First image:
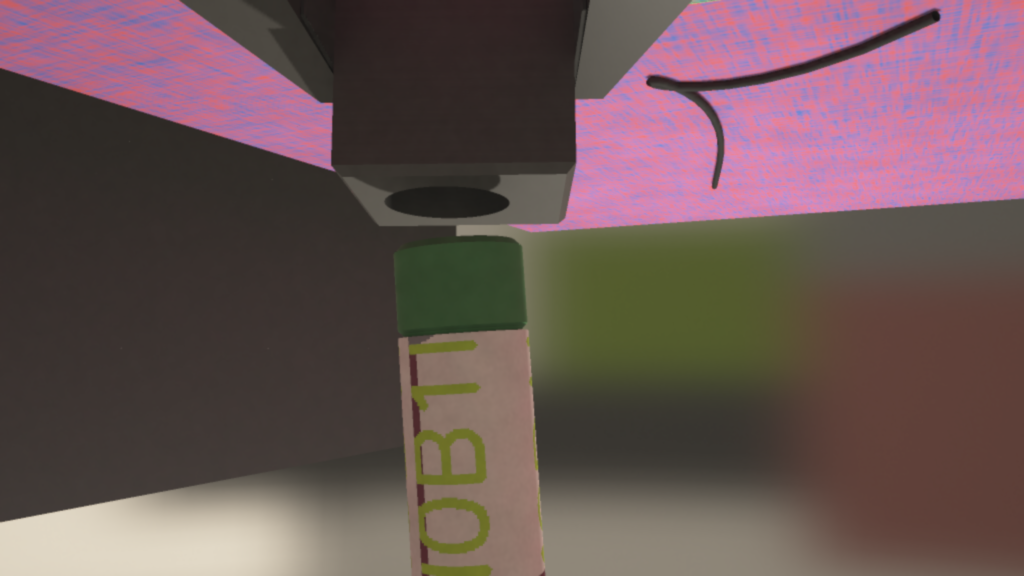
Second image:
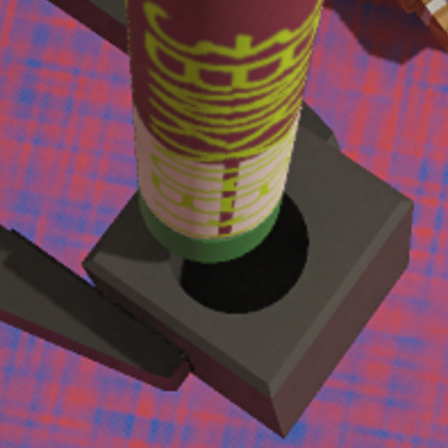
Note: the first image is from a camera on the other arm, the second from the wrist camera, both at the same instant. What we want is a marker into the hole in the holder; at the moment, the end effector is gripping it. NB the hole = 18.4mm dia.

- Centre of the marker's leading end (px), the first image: (457, 243)
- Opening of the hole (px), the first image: (447, 203)
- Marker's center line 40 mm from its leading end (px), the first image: (476, 537)
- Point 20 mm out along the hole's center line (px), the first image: (446, 339)
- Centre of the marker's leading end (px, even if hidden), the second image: (209, 195)
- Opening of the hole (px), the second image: (237, 244)
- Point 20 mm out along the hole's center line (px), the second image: (226, 204)
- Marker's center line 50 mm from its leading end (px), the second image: (219, 64)
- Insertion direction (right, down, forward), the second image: [0.02, 0.27, 0.96]
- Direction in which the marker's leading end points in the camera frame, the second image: [-0.08, 0.27, 0.96]
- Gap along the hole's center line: 7.2 mm
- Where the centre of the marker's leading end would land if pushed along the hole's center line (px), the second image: (214, 209)
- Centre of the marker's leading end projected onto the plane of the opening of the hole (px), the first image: (457, 193)
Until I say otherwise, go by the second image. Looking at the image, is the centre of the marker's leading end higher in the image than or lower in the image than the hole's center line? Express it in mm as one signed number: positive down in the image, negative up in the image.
-4.6
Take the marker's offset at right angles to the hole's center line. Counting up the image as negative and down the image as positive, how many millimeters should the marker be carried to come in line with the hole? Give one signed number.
+4.6 mm
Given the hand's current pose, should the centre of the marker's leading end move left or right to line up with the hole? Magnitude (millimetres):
Right, 3.1 mm
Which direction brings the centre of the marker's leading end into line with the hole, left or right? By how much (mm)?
Right, 3.1 mm
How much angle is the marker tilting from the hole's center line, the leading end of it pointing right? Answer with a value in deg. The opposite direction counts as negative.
-5.8
